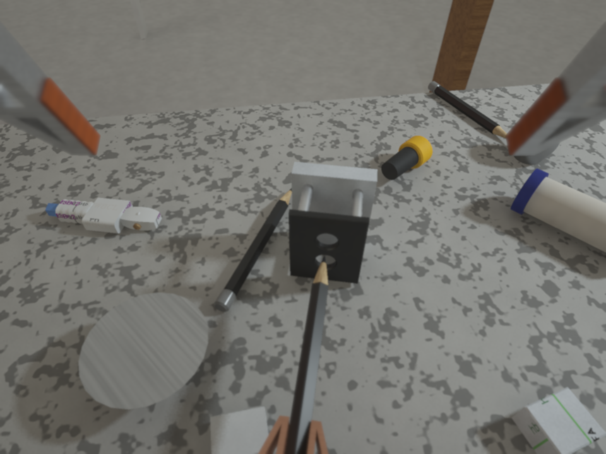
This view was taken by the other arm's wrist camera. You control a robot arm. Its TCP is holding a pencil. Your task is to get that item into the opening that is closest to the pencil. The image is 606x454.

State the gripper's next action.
It's lined up and straight, so guide it straight in.
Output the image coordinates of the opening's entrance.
(326, 242)
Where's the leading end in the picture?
(324, 256)
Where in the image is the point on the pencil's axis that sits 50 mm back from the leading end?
(309, 362)
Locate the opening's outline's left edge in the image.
(315, 240)
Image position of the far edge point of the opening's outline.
(325, 249)
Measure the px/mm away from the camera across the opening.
1.4
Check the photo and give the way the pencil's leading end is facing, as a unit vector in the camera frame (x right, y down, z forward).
[0.15, -0.72, 0.68]
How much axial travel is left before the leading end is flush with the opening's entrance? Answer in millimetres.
8.5 mm
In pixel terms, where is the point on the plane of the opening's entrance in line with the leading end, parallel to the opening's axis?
(326, 242)
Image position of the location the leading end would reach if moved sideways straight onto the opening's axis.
(324, 256)
